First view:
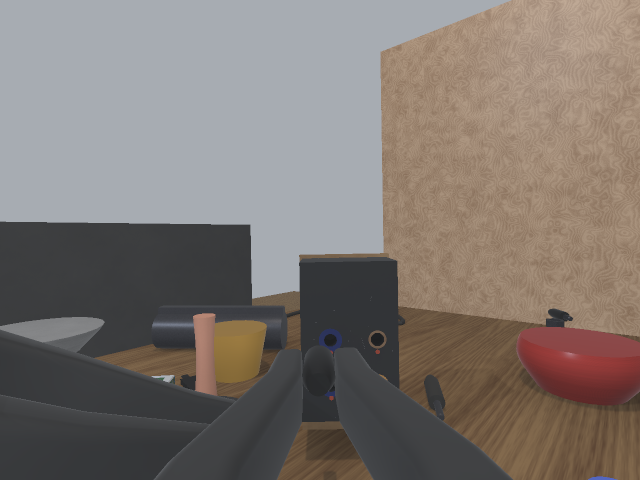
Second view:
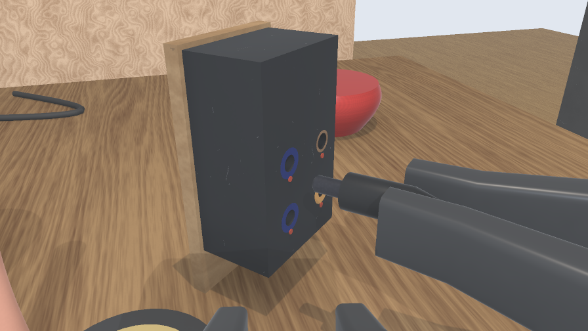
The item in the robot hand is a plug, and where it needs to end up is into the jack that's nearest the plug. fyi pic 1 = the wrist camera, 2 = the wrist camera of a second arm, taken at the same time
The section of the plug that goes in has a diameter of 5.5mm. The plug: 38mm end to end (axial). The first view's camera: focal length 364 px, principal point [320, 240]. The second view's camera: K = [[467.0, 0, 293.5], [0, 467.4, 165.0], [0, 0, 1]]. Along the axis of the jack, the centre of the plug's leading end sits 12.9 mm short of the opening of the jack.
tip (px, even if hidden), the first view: [319, 352]
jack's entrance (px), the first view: [330, 340]
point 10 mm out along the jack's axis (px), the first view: [331, 346]
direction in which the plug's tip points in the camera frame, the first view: [0.00, 0.03, 1.00]
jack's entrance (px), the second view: [289, 163]
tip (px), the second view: [315, 183]
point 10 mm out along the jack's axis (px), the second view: [315, 170]
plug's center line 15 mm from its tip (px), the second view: [359, 194]
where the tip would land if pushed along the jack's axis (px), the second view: [280, 173]
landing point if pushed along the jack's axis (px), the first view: [319, 343]
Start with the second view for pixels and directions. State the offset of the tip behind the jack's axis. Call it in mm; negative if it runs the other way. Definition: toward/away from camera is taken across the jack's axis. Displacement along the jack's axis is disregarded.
-3.8
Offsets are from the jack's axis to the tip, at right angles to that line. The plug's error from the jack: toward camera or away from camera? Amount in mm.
Toward camera, 3.8 mm.
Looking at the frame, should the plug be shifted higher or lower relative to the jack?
Higher
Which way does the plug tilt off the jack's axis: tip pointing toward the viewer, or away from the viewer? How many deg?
away, 1.3°
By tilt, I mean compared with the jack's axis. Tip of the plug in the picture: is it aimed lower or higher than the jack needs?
lower
